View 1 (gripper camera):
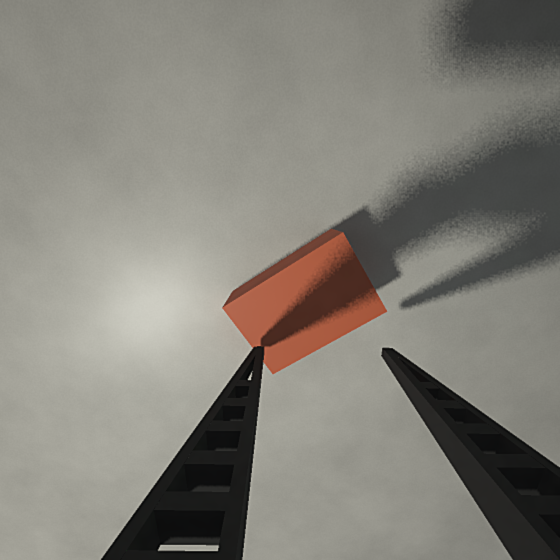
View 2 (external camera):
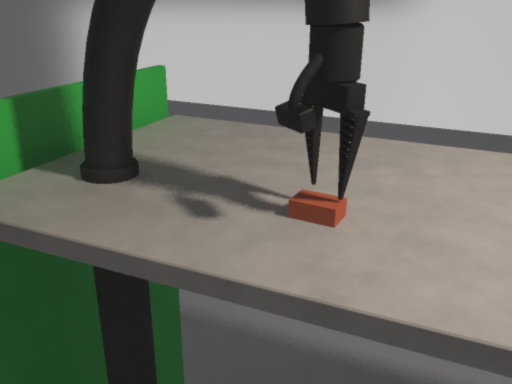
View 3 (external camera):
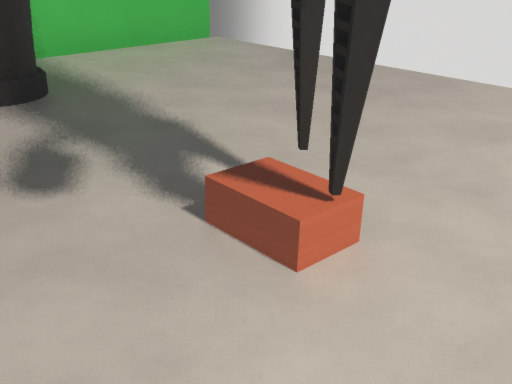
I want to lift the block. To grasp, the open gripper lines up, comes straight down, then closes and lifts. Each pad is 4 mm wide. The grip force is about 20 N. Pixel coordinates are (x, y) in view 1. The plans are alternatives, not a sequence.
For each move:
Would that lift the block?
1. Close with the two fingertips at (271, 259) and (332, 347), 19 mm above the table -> Yes
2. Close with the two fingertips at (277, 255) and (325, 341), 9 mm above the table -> Yes
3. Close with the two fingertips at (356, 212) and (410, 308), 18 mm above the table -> No
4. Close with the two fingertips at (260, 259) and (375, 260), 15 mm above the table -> No
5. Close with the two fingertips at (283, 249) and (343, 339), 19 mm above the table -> Yes
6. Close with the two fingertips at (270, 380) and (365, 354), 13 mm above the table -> No
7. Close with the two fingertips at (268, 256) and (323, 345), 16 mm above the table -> Yes
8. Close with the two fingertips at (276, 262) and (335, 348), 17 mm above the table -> Yes
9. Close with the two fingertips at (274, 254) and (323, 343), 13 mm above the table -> Yes
